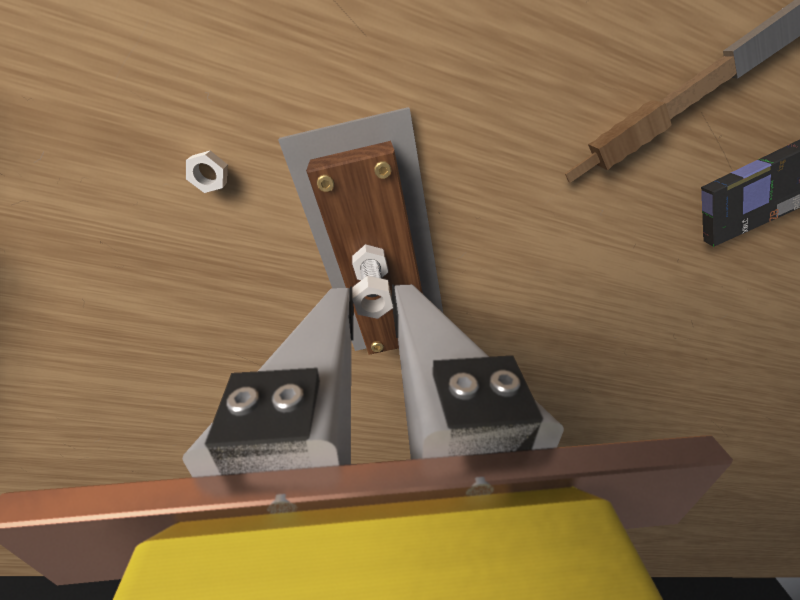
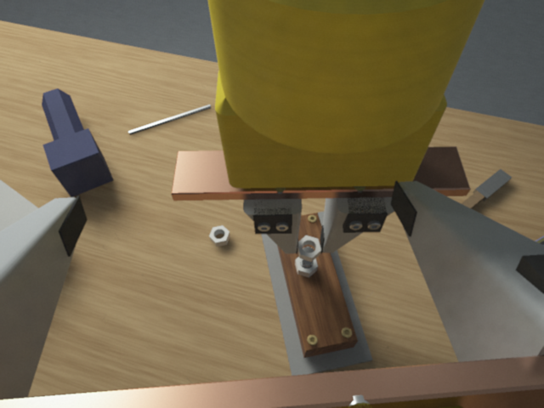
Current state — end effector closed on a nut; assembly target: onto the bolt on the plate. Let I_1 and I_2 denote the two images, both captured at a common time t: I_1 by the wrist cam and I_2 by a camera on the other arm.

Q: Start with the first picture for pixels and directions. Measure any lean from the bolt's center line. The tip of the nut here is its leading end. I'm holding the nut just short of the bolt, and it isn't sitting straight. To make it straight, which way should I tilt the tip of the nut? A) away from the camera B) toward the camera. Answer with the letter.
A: A
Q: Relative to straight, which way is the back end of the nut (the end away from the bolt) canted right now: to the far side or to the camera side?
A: Far side
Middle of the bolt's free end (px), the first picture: [372, 288]
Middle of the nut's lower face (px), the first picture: [372, 291]
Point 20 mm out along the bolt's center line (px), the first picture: [374, 322]
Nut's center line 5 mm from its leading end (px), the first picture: [372, 300]
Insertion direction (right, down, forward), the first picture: [-0.10, -0.57, 0.82]
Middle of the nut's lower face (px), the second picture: [308, 250]
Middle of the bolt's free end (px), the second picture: [308, 252]
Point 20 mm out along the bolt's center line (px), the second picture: [310, 236]
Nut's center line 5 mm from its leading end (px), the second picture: [308, 247]
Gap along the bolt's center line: 2 mm
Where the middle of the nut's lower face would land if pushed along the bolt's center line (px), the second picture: [308, 252]
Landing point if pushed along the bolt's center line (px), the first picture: [372, 288]
